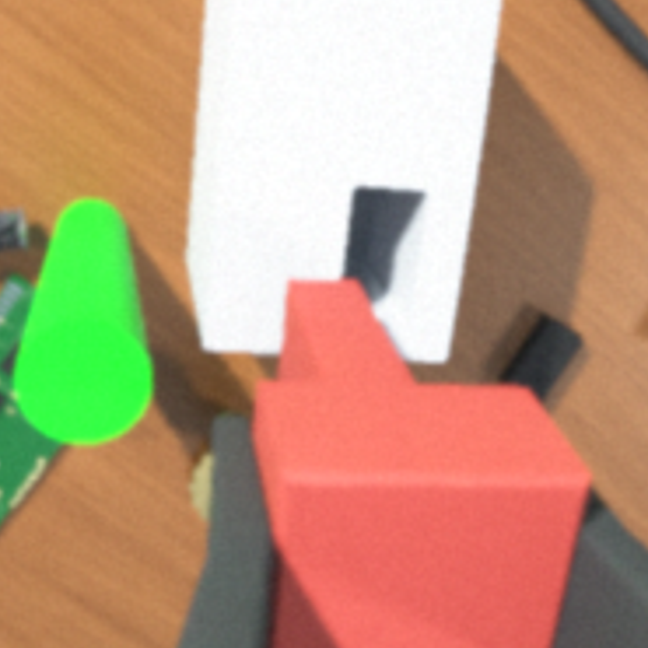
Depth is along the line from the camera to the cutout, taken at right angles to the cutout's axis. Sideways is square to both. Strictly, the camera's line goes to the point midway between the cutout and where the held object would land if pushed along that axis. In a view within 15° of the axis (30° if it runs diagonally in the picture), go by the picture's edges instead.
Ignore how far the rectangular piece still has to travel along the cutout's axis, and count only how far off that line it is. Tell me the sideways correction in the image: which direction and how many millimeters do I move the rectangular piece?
Right, 18 mm
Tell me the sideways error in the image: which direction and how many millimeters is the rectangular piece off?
Left, 18 mm
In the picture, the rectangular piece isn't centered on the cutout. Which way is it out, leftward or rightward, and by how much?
Leftward, 18 mm
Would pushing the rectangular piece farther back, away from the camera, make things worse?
Yes
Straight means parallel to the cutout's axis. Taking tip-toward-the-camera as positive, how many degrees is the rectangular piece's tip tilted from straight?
-2 degrees
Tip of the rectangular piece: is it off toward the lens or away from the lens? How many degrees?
Away from the lens, 2°
